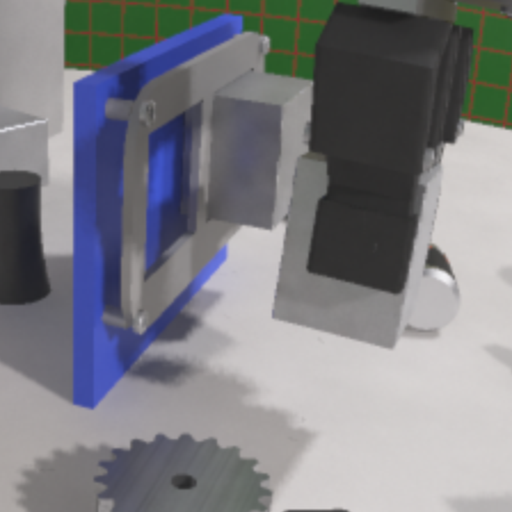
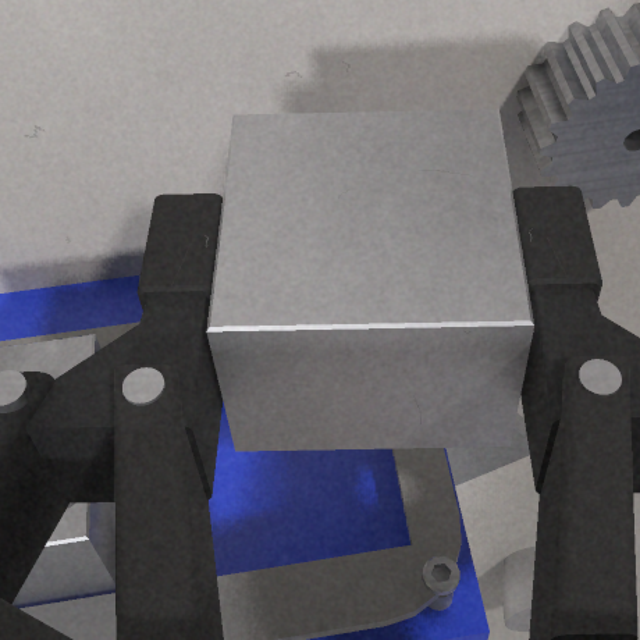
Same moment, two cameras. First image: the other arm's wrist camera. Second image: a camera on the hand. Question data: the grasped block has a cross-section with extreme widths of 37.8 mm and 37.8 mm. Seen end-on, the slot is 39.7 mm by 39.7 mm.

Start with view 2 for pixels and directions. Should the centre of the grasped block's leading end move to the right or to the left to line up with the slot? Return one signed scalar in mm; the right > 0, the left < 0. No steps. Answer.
-16.0
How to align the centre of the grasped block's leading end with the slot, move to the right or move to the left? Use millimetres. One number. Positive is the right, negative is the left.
-16.0
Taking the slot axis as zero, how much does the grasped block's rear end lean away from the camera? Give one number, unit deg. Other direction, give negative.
1
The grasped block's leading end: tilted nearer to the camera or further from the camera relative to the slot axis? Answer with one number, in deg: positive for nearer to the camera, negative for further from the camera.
1
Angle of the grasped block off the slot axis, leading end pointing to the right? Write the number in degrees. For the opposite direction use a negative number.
0
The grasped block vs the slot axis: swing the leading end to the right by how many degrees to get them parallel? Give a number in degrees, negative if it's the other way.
0
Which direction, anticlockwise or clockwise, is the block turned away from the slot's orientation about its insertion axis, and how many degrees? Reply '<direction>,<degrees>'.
clockwise,8
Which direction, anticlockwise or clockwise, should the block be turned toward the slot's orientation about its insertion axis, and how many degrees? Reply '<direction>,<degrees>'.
anticlockwise,8
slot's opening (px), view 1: (174, 187)
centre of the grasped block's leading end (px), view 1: (302, 224)
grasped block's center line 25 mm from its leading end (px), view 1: (405, 249)
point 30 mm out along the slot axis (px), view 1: (286, 207)
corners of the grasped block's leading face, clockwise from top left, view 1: (296, 156), (331, 140), (307, 281), (270, 318)
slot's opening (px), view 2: (284, 457)
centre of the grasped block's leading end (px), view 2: (370, 338)
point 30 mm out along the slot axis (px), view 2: (268, 368)
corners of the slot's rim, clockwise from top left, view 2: (171, 380), (373, 351), (412, 544), (178, 582)
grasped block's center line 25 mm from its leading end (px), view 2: (368, 226)
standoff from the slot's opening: 38.0 mm
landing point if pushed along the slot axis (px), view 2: (372, 456)
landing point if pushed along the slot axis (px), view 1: (152, 196)
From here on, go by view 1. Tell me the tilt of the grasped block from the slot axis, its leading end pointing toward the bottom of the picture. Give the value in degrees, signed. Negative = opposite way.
-1
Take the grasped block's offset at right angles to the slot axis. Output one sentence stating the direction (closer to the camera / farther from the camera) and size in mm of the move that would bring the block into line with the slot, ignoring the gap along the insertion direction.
Move it 15.8 mm farther from the camera.
